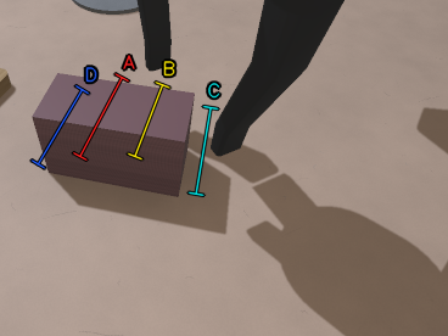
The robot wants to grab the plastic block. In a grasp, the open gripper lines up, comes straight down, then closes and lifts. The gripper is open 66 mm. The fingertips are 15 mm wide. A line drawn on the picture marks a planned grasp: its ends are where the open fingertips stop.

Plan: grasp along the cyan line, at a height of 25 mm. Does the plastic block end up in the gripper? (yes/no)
no
